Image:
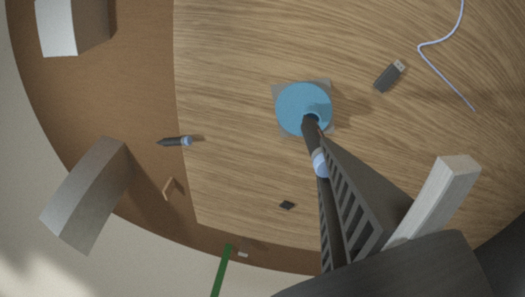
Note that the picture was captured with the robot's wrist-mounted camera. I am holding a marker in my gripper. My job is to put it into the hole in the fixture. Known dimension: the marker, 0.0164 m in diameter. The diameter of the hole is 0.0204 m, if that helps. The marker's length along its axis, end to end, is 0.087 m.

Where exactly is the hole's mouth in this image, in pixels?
[310, 121]
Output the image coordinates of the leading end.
[304, 115]
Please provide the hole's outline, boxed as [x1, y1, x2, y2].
[302, 112, 319, 129]
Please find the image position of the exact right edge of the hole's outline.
[319, 121]
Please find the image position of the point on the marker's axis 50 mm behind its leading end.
[315, 140]
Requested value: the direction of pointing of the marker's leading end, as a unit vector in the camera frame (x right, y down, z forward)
[0.00, -0.53, 0.84]
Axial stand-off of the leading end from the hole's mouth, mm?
Unclear from this far: about 14 to 39 mm. A closer look would settle it.
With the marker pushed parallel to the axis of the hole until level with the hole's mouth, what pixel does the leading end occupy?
[305, 107]
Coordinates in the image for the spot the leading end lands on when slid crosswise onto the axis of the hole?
[310, 130]
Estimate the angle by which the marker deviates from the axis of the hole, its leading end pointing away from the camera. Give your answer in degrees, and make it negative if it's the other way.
-1
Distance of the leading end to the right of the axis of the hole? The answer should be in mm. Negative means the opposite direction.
-7.8
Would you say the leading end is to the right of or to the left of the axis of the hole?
Left
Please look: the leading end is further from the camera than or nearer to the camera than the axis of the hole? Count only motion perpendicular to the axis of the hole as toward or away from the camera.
Nearer
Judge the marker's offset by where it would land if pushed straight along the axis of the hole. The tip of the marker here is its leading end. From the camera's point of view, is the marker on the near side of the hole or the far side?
The near side.
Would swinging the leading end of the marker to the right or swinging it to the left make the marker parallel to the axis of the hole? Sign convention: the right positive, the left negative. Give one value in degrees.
13
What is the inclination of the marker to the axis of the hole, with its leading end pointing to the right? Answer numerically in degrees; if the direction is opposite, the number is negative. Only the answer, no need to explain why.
-13
